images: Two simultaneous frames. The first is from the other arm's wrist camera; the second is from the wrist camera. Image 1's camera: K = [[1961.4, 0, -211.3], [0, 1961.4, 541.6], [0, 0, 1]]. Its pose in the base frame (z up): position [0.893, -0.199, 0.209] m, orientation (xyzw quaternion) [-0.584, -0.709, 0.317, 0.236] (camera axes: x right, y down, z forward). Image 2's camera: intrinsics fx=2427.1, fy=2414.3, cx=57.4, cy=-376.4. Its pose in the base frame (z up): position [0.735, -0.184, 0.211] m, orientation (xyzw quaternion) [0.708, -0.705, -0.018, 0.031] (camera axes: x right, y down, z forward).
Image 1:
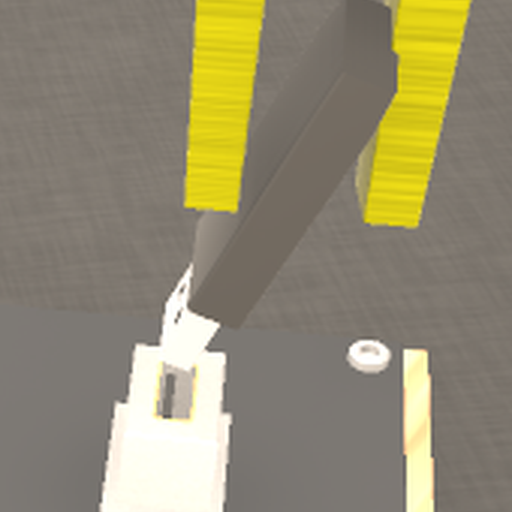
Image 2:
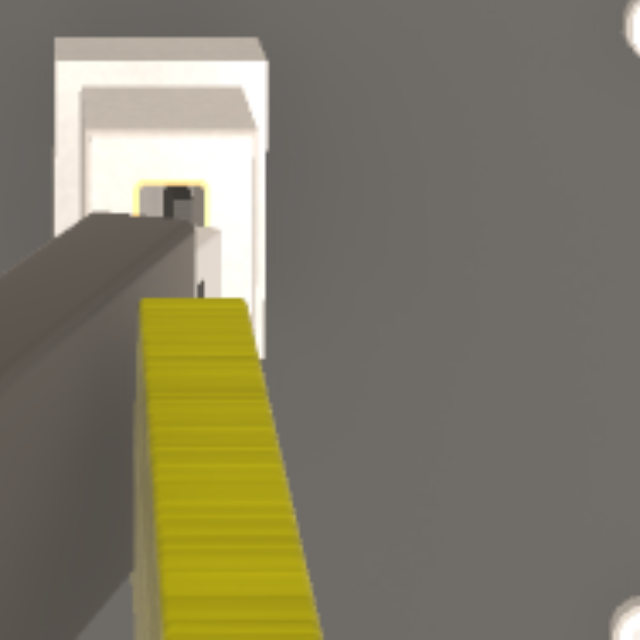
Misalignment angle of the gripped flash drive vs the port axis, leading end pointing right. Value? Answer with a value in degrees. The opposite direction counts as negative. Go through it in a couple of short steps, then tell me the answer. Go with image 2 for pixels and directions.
Leading end at (190, 309)
30 mm back along its center line: (50, 439)
If it were straight, that would be at (228, 490)
The difference has a component of 165.0 px left
At about 17.07 px/mm, that's 165.0 / 17.07 = 9.7 mm
Its back end leans asin(9.7 / 30) = 19° that way, so its leading end points right
Final answer: +19

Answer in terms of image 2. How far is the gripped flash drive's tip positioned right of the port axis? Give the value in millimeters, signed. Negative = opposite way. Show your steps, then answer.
Leading end at (190, 309), port at (171, 265)
Gap along the axis ≈ 9.3 mm
Pushed straight in, it lands at (181, 265)
Its miss has a component of 10.4 px right
Scale that way ≈ 13.44 px/mm
Offset = 10.4 / 13.44 = 0.8 mm
Final answer: +0.8

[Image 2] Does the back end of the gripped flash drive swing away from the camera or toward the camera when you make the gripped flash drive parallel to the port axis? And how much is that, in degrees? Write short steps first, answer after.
Leading end at (190, 309)
30 mm back along its center line: (50, 439)
If it were straight, that would be at (228, 490)
The difference has a component of 70.9 px toward the camera
At about 16.51 px/mm, that's 70.9 / 16.51 = 4.3 mm
Its back end leans asin(4.3 / 30) = 8° that way, so its leading end points away from the camera
Final answer: 8° away

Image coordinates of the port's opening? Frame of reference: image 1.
(176, 391)

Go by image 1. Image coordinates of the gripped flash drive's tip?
(176, 337)

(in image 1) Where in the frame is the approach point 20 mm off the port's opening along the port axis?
(191, 274)

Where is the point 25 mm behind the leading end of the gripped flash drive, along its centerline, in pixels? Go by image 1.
(262, 206)

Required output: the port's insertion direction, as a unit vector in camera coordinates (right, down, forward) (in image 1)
[0.04, 0.73, 0.69]

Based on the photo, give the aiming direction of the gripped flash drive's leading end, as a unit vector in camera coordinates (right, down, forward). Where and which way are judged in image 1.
[-0.29, 0.59, 0.76]

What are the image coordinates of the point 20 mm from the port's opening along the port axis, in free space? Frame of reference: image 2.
(190, 366)

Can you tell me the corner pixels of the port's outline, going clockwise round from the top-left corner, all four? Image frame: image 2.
(139, 184), (204, 184), (202, 345), (138, 345)

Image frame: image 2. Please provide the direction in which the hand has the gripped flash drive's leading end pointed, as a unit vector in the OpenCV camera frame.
[0.33, 0.01, 0.95]

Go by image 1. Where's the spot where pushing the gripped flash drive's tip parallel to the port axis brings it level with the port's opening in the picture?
(170, 390)

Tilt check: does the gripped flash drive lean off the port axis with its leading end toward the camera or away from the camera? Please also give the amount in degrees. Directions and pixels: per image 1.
4° away

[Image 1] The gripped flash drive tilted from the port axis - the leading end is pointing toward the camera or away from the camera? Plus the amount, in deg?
4° away

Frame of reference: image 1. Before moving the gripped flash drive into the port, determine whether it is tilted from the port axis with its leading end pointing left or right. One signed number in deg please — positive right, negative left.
-20

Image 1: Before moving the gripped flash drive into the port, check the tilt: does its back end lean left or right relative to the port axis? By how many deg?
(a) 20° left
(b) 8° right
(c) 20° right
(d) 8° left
c
